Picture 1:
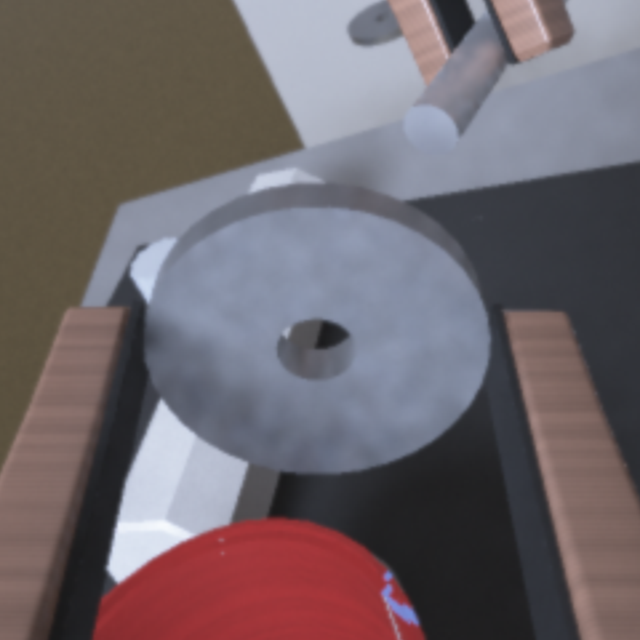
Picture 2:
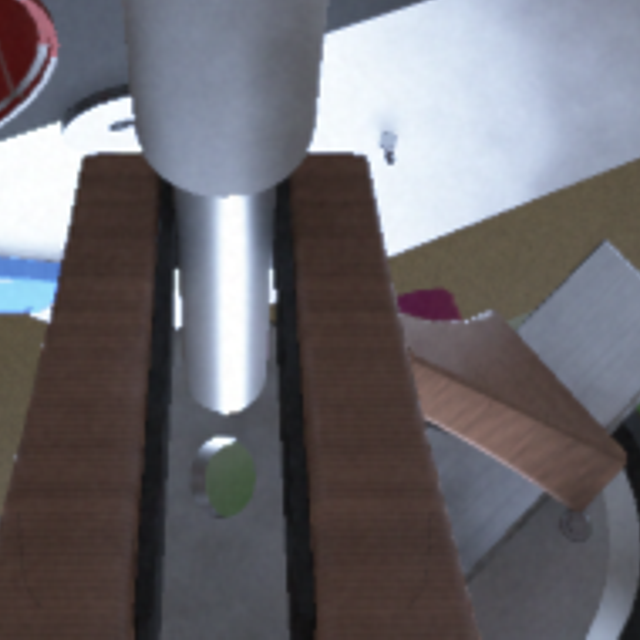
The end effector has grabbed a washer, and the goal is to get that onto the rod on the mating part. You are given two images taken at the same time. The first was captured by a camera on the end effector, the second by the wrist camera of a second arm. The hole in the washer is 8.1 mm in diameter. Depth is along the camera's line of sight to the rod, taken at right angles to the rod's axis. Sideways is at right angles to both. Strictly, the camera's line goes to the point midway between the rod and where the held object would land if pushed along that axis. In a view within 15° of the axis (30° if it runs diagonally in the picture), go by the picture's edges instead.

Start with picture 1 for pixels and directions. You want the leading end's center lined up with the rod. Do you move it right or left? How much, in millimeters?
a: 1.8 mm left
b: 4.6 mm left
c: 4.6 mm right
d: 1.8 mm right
a
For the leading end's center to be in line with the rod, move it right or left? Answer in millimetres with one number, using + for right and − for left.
-1.8
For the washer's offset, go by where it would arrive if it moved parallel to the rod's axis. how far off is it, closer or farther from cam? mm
farther, 1.3 mm
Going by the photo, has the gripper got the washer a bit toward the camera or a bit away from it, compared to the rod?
A bit away from the camera, 1.3 mm.
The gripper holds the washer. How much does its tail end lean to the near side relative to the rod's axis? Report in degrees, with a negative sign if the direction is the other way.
14
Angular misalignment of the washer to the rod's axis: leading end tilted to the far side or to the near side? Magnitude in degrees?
14° to the far side
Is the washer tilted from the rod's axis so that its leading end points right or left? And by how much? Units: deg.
22° left
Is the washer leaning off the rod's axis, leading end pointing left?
Yes
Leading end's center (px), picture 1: [316, 320]
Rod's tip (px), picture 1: [430, 130]
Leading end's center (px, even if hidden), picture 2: [222, 477]
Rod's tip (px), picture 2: [224, 368]
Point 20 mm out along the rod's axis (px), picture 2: [224, 446]
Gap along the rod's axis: 36.1 mm
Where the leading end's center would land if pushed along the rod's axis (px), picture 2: [221, 345]
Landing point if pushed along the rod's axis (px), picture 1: [437, 144]
